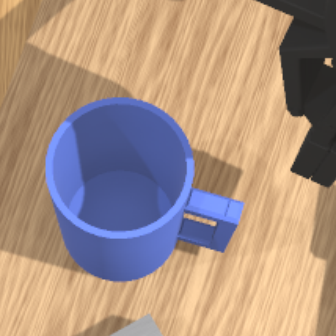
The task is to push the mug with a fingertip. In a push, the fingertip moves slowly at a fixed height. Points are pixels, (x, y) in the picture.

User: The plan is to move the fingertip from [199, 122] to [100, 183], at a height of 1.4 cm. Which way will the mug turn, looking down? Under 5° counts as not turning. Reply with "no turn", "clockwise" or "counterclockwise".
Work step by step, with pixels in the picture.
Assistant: In the picture, it goes mostly left.
The center of mass is at [130, 205]. Projected to the push's height, it's at [130, 219].
The push's line passes above the center of mass.
Pushing left, above the center of mass, turns it counterclockwise.
Answer: counterclockwise
